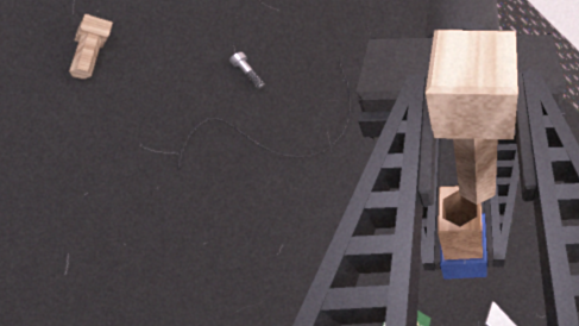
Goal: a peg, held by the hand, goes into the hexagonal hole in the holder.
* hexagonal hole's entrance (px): (459, 207)
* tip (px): (477, 185)
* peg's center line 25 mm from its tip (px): (476, 139)
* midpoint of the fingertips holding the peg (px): (474, 81)
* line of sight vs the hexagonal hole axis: 24°
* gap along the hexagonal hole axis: 10.2 mm
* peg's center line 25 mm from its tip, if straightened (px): (476, 139)
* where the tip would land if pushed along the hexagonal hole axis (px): (478, 200)
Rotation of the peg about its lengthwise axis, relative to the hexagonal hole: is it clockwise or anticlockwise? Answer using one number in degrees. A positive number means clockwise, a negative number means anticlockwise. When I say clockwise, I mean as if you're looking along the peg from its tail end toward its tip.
4
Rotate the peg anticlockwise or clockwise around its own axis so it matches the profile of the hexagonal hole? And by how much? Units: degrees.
anticlockwise, 4°
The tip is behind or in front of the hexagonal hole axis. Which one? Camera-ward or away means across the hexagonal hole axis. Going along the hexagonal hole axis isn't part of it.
behind
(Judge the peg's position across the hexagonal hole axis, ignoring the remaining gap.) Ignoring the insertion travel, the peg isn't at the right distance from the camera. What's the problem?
It's too far from the camera.
